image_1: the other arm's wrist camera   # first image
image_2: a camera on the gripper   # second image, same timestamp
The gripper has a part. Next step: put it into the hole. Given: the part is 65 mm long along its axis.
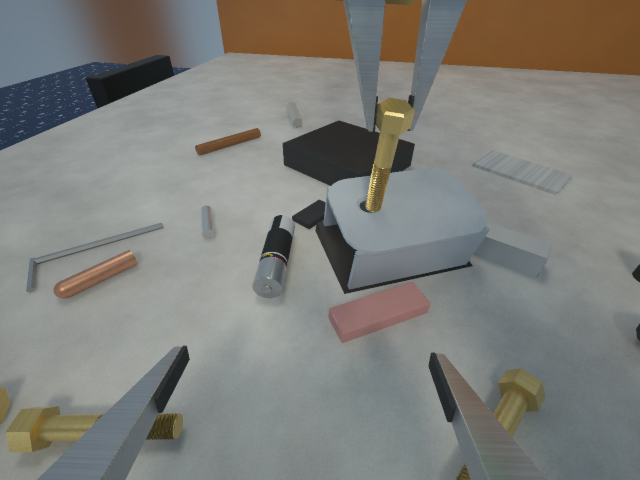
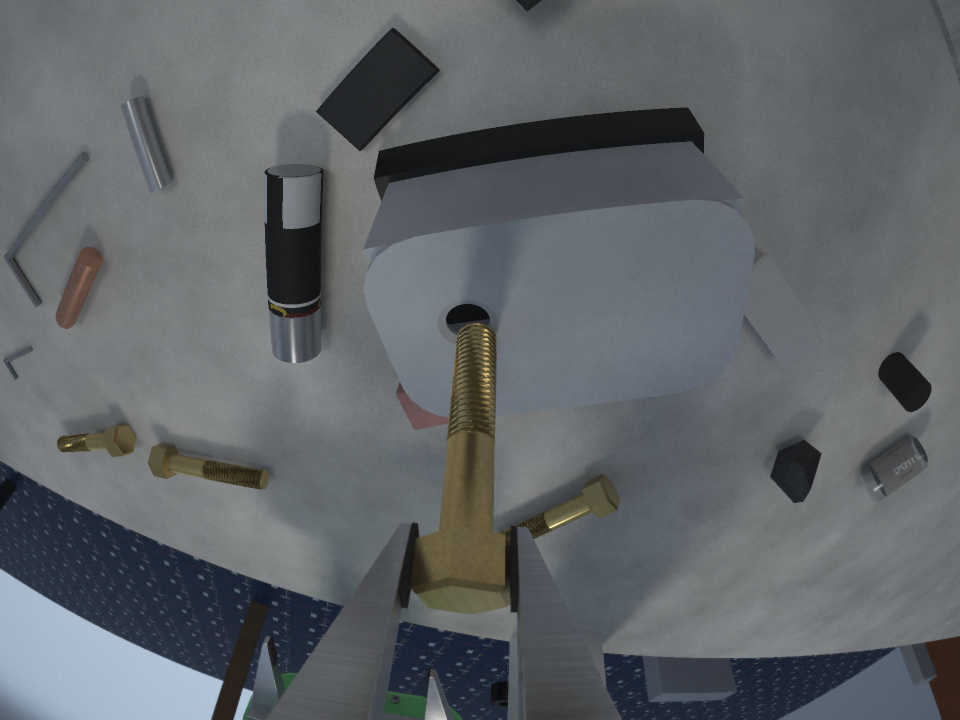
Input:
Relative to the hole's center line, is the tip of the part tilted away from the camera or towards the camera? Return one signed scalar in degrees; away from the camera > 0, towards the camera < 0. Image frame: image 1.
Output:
0
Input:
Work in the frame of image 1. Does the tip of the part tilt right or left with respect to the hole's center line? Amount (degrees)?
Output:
Right, 1°
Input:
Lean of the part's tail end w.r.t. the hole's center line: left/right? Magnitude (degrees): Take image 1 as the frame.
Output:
Left, 1°
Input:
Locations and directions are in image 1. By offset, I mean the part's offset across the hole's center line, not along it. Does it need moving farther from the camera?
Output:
Yes.
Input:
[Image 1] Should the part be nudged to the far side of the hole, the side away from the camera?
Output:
Yes
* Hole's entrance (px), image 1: (368, 204)
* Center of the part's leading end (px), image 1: (373, 206)
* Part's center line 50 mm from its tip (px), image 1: (389, 134)
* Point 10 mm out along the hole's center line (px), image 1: (371, 192)
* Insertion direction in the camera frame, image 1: [-0.07, 0.64, 0.76]
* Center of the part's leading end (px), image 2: (477, 337)
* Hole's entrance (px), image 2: (467, 324)
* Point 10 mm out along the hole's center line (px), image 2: (466, 352)
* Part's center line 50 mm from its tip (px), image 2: (466, 522)
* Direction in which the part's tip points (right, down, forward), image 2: [0.03, -0.71, 0.71]
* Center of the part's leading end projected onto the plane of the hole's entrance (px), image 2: (477, 333)
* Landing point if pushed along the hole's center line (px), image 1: (372, 208)
